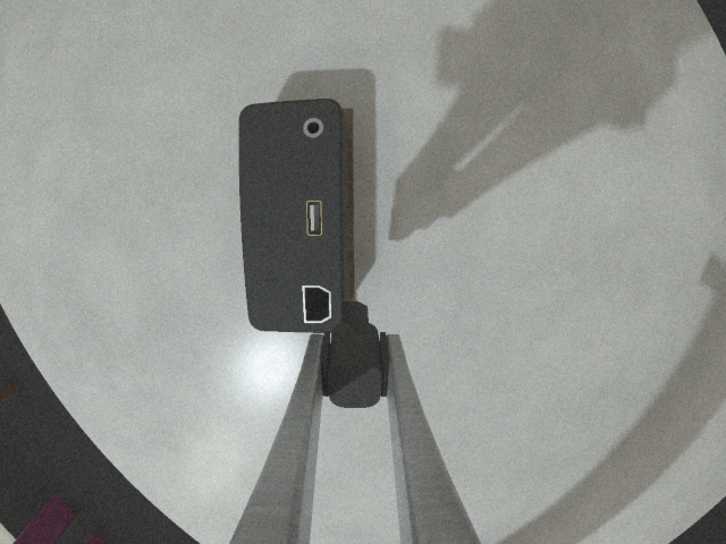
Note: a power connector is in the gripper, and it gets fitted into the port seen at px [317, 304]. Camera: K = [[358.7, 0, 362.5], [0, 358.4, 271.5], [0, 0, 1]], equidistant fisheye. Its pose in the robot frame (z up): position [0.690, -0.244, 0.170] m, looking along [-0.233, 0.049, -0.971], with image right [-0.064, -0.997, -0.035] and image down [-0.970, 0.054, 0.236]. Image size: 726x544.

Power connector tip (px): (355, 317)
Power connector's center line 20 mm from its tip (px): (354, 350)
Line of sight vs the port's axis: 21 degrees
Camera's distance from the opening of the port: 14.3 cm
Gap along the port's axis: 12.2 mm
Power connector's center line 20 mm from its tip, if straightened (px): (351, 339)
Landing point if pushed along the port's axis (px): (356, 306)
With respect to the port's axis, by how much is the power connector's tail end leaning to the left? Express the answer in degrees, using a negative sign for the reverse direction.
-6
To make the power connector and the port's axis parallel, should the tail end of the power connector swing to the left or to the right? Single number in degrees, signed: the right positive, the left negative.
-6
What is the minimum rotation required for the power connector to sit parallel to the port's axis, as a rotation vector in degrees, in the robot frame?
[-2, 11, 0]
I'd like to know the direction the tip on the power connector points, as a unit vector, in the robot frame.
[0.19, 0.04, -0.98]
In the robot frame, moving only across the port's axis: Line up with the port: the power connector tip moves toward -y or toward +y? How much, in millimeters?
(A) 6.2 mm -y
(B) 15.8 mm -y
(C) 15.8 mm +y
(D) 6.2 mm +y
C
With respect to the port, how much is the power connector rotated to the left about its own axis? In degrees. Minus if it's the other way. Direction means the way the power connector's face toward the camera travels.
-1
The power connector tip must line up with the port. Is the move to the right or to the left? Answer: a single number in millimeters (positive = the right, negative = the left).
-15.2
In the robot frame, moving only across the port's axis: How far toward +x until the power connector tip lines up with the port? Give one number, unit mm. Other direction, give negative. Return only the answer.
1.4
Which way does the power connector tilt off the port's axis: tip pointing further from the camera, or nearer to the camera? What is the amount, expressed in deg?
9 degrees nearer
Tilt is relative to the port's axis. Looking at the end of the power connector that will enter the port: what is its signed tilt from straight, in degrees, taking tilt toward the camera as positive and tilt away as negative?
9°
